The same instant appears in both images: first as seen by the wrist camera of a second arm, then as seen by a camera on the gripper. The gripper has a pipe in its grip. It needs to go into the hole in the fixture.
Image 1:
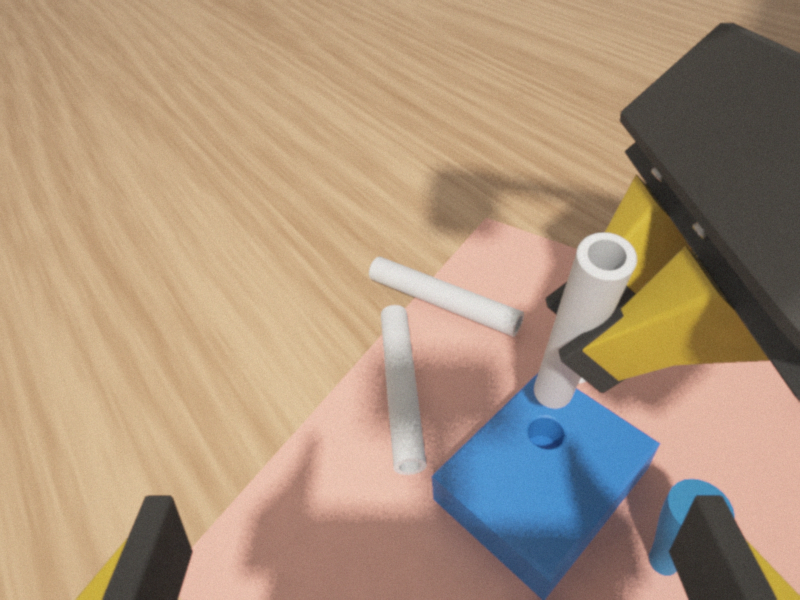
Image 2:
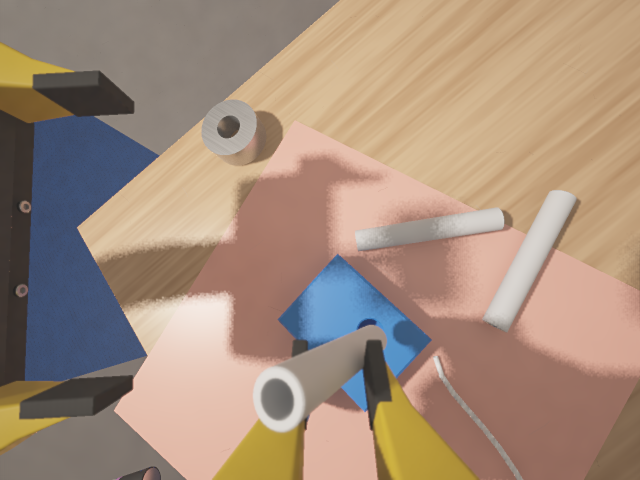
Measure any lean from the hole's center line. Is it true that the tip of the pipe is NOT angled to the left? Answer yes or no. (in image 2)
yes
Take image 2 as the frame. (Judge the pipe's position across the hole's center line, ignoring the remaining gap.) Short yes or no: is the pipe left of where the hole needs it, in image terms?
No
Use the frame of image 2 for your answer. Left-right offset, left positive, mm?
-2 mm
